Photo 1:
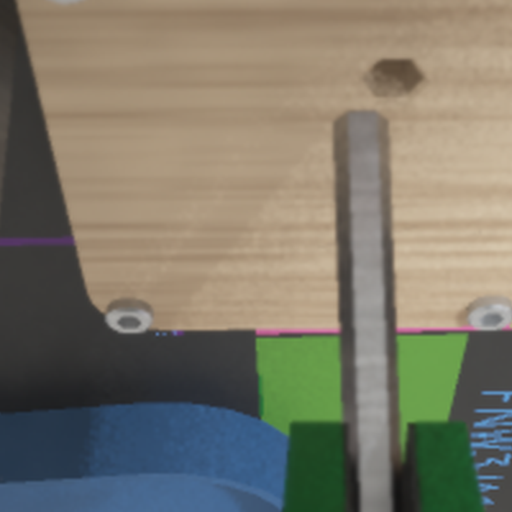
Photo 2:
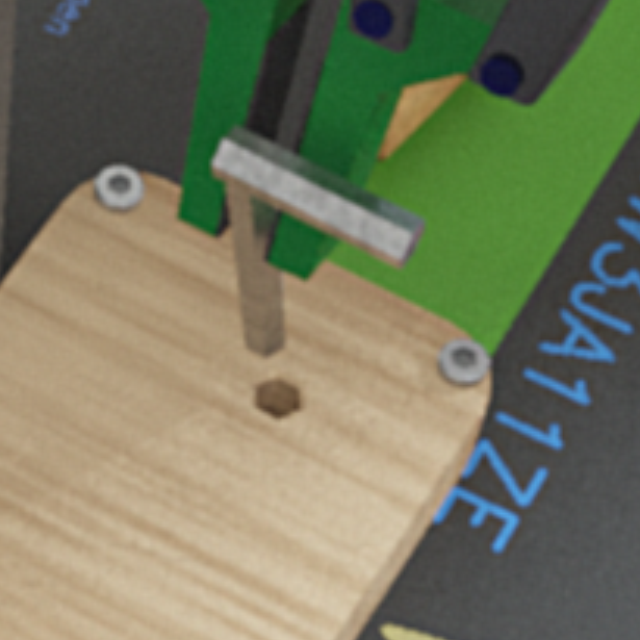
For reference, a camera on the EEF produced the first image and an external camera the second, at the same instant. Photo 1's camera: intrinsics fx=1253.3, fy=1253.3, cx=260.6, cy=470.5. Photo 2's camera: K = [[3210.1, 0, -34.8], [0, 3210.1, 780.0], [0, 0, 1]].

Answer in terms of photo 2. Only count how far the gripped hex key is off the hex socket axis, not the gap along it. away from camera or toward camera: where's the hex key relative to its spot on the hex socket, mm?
away from camera, 3.6 mm
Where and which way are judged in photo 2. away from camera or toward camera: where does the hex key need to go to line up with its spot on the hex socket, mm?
toward camera, 3.6 mm
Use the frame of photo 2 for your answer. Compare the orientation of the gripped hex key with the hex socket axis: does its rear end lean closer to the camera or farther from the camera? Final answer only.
Closer
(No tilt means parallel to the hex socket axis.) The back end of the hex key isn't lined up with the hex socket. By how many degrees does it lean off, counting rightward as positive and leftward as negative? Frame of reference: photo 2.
-5°
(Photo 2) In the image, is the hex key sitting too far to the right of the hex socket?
No
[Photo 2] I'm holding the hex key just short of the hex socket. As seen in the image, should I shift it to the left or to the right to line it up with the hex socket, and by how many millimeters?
To the right, 2.9 mm
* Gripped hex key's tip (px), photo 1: (360, 118)
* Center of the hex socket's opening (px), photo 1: (392, 82)
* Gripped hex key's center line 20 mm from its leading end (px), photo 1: (366, 301)
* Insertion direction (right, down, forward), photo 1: [0.00, -0.91, 0.42]
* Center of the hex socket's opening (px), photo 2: (277, 395)
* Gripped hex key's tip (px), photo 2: (265, 337)
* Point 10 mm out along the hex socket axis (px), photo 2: (286, 350)
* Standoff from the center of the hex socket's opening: 7.0 mm
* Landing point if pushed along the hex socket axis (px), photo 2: (259, 369)
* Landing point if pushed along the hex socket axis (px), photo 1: (358, 67)
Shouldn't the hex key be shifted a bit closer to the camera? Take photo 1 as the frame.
No
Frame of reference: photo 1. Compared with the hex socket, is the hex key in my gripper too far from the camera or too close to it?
It's too close to the camera.
